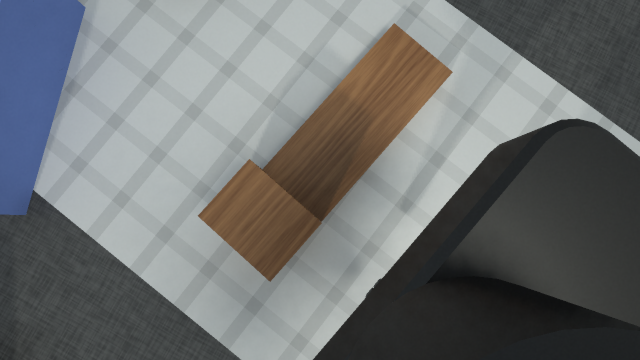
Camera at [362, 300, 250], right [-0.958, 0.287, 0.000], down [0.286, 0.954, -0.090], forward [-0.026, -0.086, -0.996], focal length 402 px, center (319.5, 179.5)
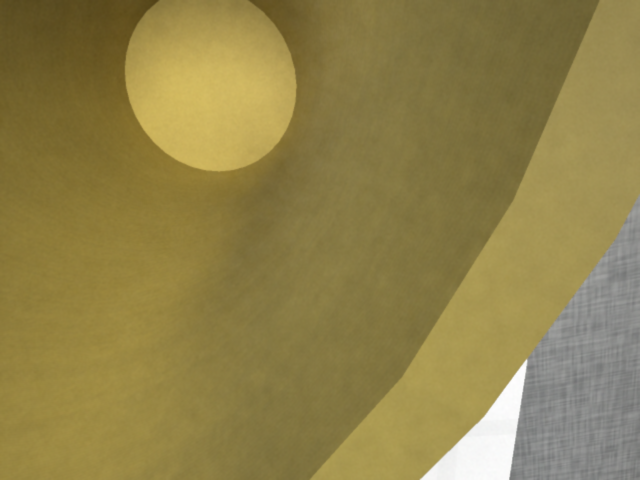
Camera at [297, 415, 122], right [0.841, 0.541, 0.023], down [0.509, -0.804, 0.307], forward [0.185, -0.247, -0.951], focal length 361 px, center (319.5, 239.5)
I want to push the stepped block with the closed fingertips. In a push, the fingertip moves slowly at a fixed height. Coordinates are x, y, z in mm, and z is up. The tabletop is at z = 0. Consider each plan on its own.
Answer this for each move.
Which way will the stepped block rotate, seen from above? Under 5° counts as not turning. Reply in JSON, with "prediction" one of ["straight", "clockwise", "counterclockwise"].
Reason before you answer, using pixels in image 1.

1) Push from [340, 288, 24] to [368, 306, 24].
Center of mass: [308, 175]
Path: [349, 184] to [311, 229]
Looking along the push, its line passes 22 mm left of the center of mass.
Pushing on the left turns it clockwise.
Answer: {"prediction": "clockwise"}

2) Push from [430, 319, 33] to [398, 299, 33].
Center of mass: [308, 175]
Path: [205, 287] to [253, 233]
The line of the push goes through the center of mass.
That leaves almost no lever to turn it.
Answer: {"prediction": "straight"}

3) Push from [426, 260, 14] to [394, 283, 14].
Center of mass: [308, 175]
Path: [195, 181] to [258, 203]
Looking along the push, its line passes 25 mm right of the center of mass.
Pushing on the right turns it counterclockwise.
Answer: {"prediction": "counterclockwise"}

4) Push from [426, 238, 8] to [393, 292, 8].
Center of mass: [308, 175]
Path: [188, 148] to [265, 217]
Looking along the push, its line passes 35 mm right of the center of mass.
Pushing on the right turns it counterclockwise.
Answer: {"prediction": "counterclockwise"}

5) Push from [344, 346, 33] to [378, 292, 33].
Center of mass: [308, 175]
Path: [377, 290] to [286, 209]
Looking along the push, its line passes 22 mm left of the center of mass.
Pushing on the left turns it clockwise.
Answer: {"prediction": "clockwise"}
